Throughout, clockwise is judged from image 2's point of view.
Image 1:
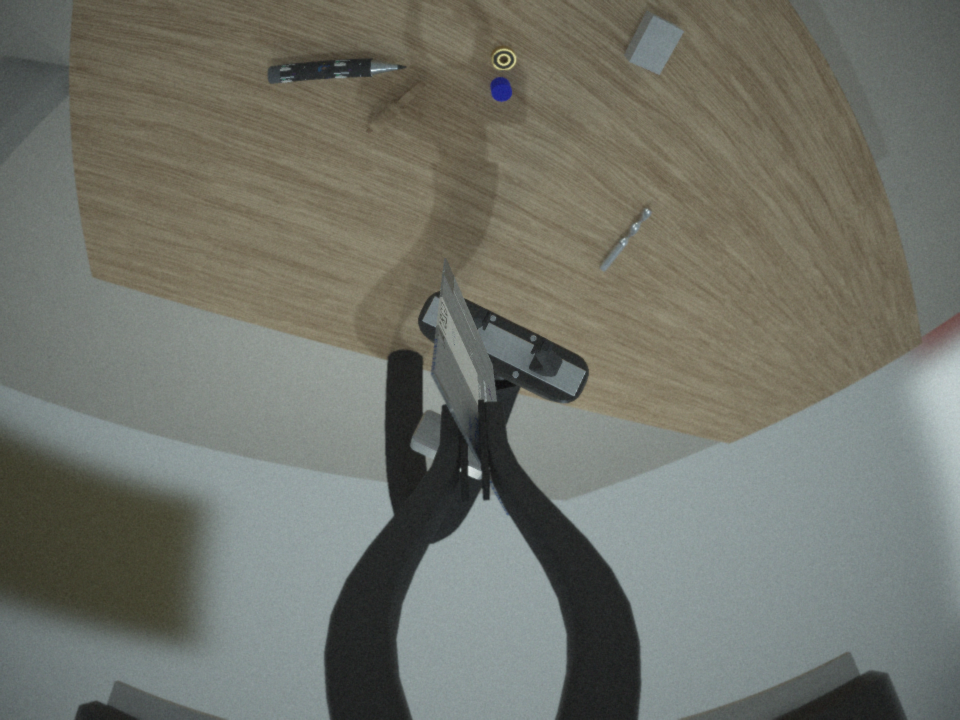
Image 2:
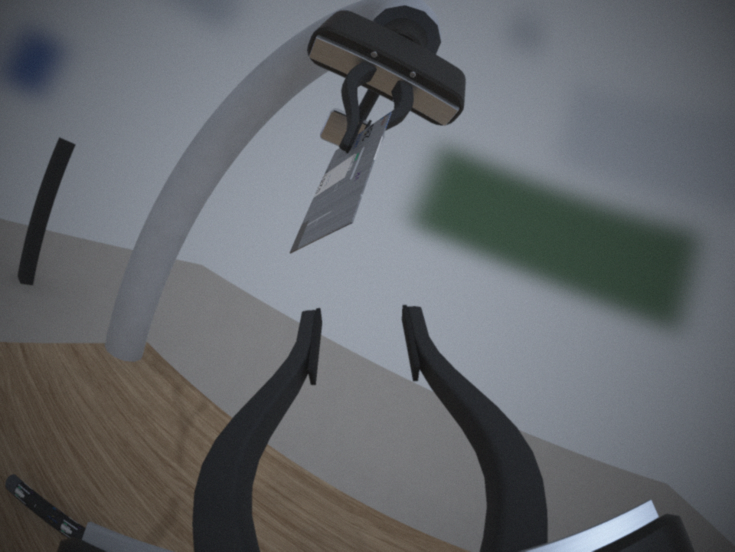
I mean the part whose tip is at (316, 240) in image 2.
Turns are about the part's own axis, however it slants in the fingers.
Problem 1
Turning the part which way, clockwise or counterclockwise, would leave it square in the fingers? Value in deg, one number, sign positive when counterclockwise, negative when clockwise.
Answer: 20
